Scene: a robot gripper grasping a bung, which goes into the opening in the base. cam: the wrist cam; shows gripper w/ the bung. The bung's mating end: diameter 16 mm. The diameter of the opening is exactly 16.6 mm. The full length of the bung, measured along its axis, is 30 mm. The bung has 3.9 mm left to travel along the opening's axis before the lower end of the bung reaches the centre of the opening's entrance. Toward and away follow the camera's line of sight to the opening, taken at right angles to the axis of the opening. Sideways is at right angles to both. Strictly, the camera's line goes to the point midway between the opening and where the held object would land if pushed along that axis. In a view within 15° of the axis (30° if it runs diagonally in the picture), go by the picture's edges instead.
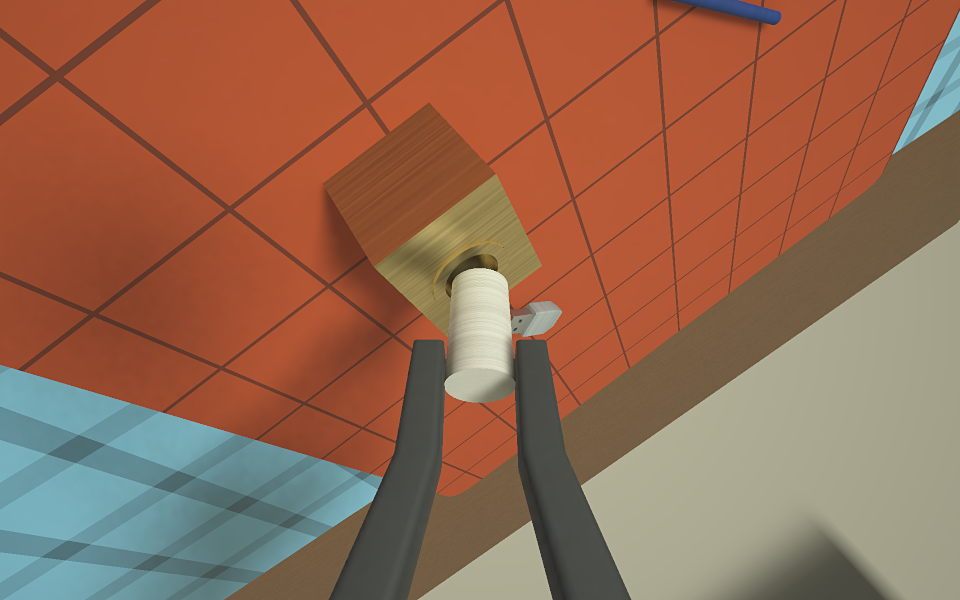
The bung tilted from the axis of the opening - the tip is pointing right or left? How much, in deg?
28° right
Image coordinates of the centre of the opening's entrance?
[472, 277]
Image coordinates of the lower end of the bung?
[479, 286]
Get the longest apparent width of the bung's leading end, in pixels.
56
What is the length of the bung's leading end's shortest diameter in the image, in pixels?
35
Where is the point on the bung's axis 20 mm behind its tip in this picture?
[479, 349]
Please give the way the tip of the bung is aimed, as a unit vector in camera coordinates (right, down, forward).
[0.00, -0.79, 0.61]
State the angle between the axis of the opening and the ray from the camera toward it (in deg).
55
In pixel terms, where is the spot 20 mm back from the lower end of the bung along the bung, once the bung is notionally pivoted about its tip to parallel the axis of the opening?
[520, 339]
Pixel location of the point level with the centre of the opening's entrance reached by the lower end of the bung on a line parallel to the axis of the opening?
[472, 276]
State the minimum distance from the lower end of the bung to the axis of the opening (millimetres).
0
